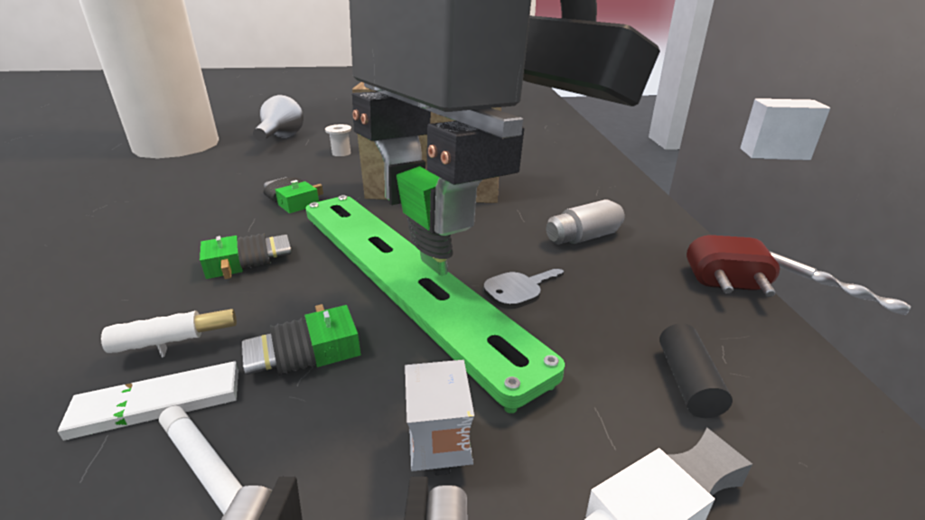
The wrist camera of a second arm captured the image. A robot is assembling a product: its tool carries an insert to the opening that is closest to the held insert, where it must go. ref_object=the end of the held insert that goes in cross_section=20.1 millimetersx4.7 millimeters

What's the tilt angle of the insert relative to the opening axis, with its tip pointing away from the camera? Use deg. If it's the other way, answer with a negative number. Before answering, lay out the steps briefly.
If it were straight, the insert would be seen about 59° from end-on
It's seen about 56° from end-on
Its tail end leans 59 - 56 = 3° towards the camera, so its tip points away from the camera
Answer: 3
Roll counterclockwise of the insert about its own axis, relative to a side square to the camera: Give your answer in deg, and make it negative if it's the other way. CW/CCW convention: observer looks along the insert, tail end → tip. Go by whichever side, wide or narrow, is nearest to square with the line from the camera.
28
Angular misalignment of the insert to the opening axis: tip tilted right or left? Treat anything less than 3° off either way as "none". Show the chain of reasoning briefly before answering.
Tip at (434, 266)
30 mm back along its center line: (426, 210)
If it were straight, that would be at (432, 208)
The difference has a component of 6.0 px left
At about 2.26 px/mm, that's 6.0 / 2.26 = 2.7 mm
Its tail end leans asin(2.7 / 30) = 5° that way, so its tip points right
Answer: right
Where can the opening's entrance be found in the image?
(433, 288)
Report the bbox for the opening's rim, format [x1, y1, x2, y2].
[417, 277, 450, 300]
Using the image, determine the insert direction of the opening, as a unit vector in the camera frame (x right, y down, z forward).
[0.00, 0.86, 0.51]
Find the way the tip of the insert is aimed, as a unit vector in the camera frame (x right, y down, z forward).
[0.09, 0.82, 0.56]
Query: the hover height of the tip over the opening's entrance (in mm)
10.9 mm
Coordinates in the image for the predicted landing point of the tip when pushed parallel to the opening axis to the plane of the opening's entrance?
(435, 285)
